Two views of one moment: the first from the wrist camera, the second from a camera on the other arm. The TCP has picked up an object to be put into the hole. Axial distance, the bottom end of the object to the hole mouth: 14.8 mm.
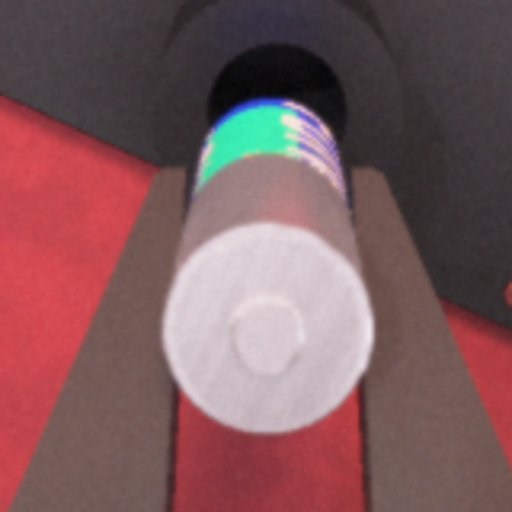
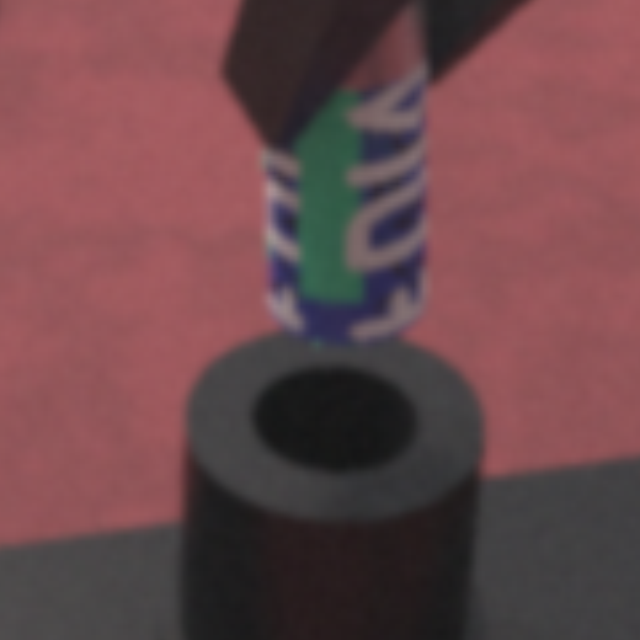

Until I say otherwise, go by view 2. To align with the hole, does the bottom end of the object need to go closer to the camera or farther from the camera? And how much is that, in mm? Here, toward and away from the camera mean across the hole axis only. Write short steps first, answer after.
View 2: tip at (347, 304), hole at (335, 417)
View 1: tip at (269, 167), hole at (277, 112)
Let g be the gap along the axis, d the offset away from view 2's camera, and s the offset to the right in view 2
s ≈ 0.5 mm
In view 2 it looks 10.3 mm out along the axis: 0.77 g + 0.64 d = 10.3
In view 1 it looks 5.6 mm out along the axis: 0.27 g - 0.7 d + 0.66 s = 5.6
Solving: g = 14.9 mm, d = -1.8 mm
Answer: Farther, 1.8 mm

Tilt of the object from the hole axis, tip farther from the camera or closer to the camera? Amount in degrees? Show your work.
Tip at (347, 304)
20 mm back along its center line: (344, 114)
If it were straight, that would be at (359, 122)
The difference has a component of 8.4 px farther from the camera
At about 6.25 px/mm, that's 8.4 / 6.25 = 1.3 mm
Its rear end leans asin(1.3 / 20) = 4° that way, so its tip points closer to the camera
Answer: Closer, 4°

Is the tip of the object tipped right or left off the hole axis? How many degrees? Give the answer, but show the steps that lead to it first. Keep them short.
Tip at (347, 304)
20 mm back along its center line: (344, 114)
If it were straight, that would be at (359, 122)
The difference has a component of 14.9 px left
At about 11.35 px/mm, that's 14.9 / 11.35 = 1.3 mm
Its rear end leans asin(1.3 / 20) = 4° that way, so its tip points right
Answer: Right, 4°
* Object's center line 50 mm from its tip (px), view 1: (267, 331)
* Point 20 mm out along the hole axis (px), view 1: (278, 168)
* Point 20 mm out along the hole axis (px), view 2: (345, 247)
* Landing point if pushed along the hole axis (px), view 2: (339, 430)
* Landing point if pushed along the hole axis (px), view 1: (269, 126)
